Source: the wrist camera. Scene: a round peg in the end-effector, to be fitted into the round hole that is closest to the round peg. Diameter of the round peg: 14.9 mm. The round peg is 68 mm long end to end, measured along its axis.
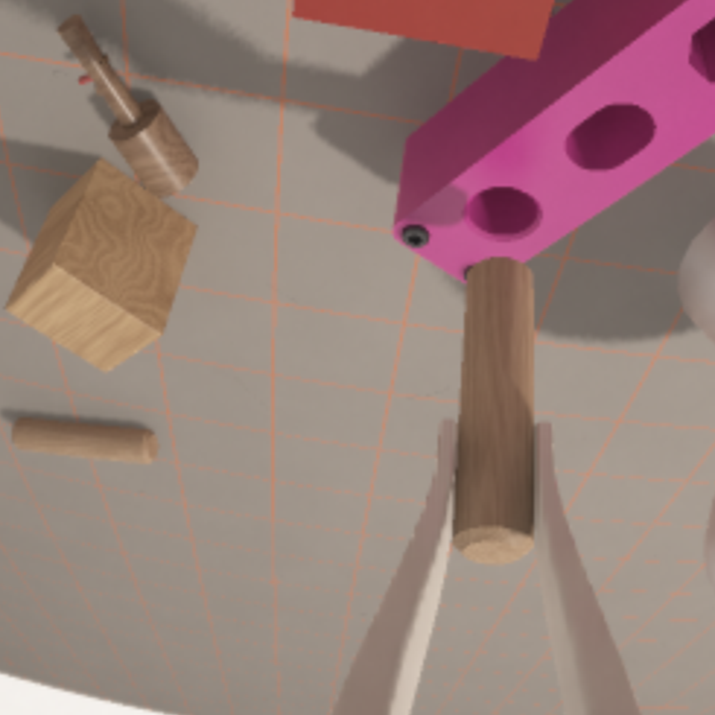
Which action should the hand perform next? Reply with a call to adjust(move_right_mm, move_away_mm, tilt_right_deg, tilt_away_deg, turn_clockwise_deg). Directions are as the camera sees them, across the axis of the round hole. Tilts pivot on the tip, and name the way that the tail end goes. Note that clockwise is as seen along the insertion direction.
adjust(0.2, -0.4, 0, 0, 0)

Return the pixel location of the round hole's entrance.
(502, 215)

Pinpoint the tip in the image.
(500, 272)

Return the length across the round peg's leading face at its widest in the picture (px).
48 px

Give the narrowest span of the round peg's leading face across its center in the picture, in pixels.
31 px

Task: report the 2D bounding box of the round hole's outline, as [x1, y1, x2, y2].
[467, 190, 537, 238]

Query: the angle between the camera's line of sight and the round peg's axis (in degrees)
49.2°

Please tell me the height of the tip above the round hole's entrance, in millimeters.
17.6 mm

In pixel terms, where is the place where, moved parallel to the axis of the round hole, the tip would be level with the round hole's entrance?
(501, 216)

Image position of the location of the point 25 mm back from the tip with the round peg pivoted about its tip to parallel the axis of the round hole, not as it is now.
(497, 362)
